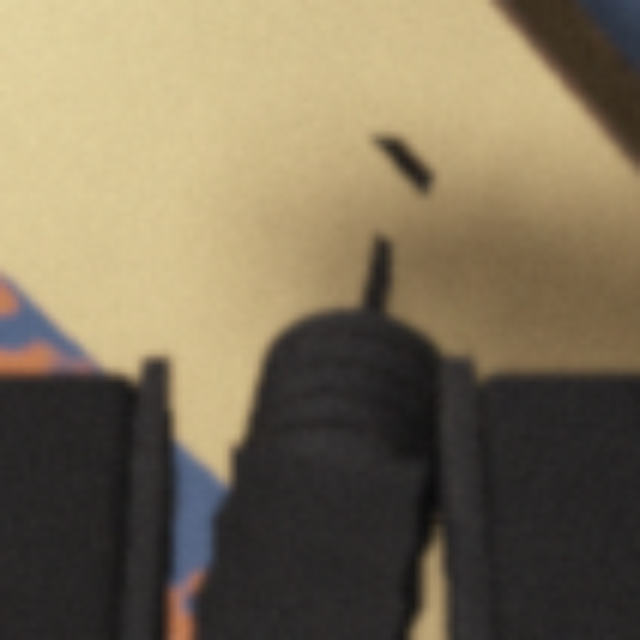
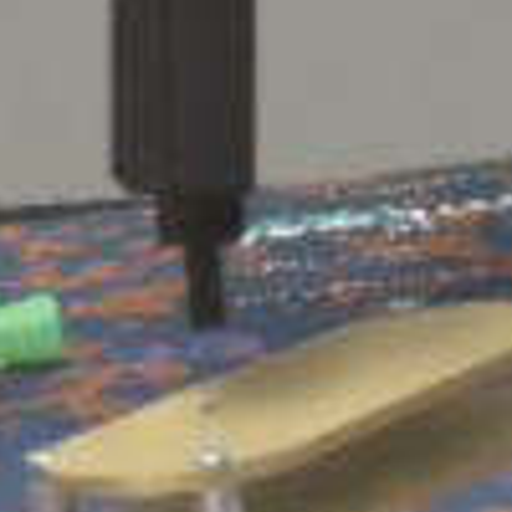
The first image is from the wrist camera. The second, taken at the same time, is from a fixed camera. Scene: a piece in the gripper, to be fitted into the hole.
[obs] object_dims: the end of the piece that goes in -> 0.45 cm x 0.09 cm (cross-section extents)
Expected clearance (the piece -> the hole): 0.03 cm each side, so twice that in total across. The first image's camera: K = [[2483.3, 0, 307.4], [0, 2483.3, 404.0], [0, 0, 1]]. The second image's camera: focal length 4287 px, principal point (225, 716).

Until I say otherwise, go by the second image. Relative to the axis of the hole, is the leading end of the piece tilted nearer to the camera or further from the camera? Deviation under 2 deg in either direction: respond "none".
further
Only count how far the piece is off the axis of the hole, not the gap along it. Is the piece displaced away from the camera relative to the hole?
No
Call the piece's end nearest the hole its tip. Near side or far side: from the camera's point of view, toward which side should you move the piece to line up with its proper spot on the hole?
Far side
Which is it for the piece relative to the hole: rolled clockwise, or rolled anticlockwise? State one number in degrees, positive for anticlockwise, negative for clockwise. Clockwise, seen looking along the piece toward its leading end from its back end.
-39.9
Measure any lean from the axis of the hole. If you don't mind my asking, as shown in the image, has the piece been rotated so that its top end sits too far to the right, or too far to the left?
Its top end sits 4.9° too far to the right.
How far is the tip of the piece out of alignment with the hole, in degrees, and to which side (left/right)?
4.9 degrees, left
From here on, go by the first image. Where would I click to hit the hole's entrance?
(406, 161)
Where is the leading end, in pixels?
(383, 263)
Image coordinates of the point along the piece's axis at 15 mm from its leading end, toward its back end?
(347, 439)
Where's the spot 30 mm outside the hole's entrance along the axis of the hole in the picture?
(387, 478)
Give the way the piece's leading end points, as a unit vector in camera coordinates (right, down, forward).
[0.15, -0.65, 0.75]
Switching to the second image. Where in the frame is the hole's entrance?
(210, 408)
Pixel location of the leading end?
(206, 328)
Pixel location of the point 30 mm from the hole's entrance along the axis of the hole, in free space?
(173, 161)
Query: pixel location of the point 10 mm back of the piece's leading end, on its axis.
(201, 246)
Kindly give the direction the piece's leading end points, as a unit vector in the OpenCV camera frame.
[0.06, 0.94, 0.33]
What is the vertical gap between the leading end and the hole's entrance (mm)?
9.8
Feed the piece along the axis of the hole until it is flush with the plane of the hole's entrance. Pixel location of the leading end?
(218, 408)
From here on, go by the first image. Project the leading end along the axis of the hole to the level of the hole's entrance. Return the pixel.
(390, 171)
